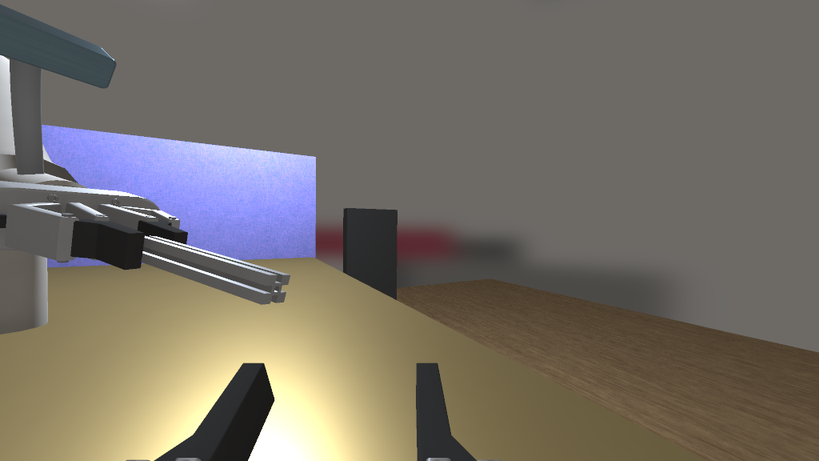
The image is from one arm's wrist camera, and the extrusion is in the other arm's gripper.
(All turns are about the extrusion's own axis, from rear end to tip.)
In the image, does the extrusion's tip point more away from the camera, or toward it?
Toward

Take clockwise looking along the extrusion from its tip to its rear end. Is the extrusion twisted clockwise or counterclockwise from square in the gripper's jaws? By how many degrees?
Clockwise, 9°

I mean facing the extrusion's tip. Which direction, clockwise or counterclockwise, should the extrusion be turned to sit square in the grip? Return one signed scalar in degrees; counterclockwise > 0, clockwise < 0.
9

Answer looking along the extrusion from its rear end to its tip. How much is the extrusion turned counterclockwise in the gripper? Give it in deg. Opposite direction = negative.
9
